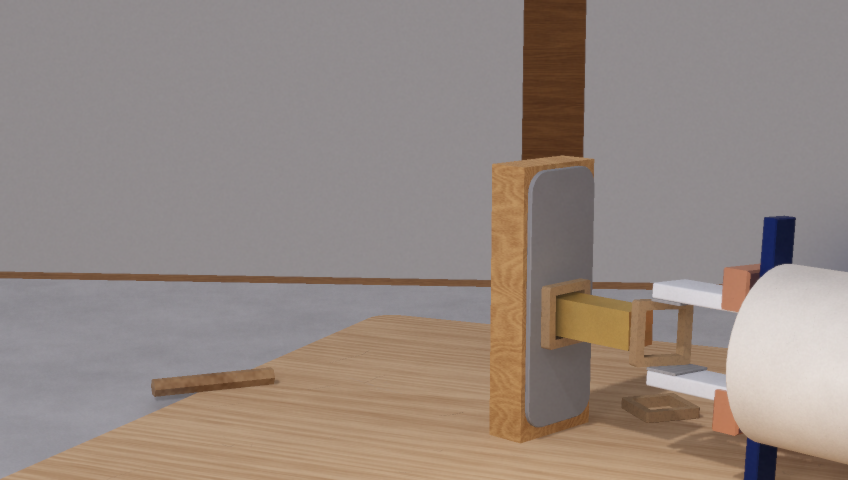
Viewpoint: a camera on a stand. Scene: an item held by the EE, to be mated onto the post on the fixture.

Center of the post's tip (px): (640, 328)
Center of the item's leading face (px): (657, 331)
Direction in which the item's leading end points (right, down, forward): [-0.44, -0.11, 0.89]
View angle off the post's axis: 54 degrees
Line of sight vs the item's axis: 36 degrees
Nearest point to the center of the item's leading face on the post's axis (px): (656, 331)
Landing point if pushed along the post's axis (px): (642, 328)

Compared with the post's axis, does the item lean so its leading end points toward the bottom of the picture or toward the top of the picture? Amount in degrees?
3 degrees up

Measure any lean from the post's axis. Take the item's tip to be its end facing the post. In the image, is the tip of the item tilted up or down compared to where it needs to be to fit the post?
up

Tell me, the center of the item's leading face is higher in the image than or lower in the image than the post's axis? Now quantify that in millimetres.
0.3 mm higher

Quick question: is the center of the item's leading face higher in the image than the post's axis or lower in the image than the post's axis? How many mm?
0.3 mm higher

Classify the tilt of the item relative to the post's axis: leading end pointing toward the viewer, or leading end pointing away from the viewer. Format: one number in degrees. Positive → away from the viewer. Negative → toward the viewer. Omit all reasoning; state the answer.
19

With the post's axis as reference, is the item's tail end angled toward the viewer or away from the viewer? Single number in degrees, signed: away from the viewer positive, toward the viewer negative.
-19

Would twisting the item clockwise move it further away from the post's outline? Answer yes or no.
Yes

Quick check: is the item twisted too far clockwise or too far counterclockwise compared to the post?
clockwise

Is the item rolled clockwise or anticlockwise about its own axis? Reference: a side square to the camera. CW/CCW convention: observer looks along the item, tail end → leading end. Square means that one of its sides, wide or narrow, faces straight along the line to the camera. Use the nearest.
Anticlockwise
